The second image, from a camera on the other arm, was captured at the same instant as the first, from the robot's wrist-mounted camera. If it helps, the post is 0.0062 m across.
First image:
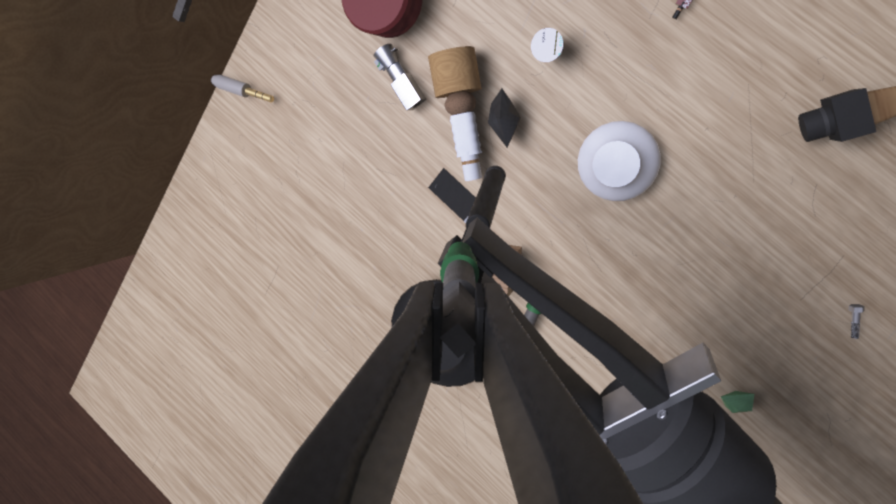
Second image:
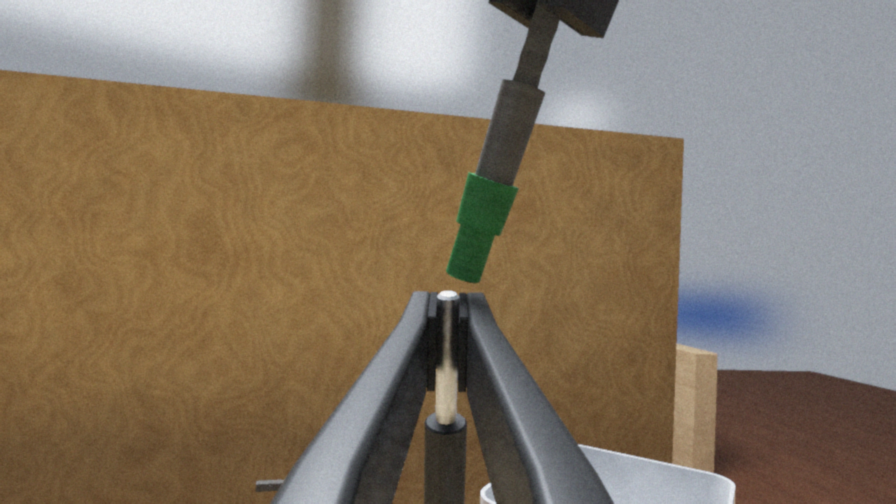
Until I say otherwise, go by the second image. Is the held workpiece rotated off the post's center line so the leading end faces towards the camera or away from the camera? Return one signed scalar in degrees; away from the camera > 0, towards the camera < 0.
-3

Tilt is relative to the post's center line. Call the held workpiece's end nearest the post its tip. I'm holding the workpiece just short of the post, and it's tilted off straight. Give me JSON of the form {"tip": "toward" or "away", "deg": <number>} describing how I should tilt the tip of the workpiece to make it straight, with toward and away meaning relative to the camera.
{"tip": "away", "deg": 3}
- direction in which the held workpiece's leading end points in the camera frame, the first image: [0.03, -0.26, 0.97]
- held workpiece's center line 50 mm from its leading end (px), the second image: [517, 106]
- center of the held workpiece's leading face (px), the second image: [462, 276]
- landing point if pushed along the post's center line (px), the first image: [461, 250]

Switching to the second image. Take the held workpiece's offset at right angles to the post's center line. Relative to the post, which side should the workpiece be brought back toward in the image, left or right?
Left

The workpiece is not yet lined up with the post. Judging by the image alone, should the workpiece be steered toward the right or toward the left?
Toward the left

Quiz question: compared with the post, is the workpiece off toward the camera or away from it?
Away from it

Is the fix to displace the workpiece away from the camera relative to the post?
No
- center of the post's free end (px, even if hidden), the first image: [464, 264]
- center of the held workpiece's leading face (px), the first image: [459, 253]
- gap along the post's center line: 3.2 mm
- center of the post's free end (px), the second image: [448, 293]
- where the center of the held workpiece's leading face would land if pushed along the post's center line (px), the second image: [462, 287]
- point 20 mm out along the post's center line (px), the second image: [449, 223]

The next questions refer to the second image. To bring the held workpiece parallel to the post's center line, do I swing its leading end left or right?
right

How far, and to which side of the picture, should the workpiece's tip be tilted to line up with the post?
16° to the right
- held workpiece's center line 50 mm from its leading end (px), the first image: [459, 291]

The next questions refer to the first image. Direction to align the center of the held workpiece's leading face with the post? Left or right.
right

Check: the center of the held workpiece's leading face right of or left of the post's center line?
left
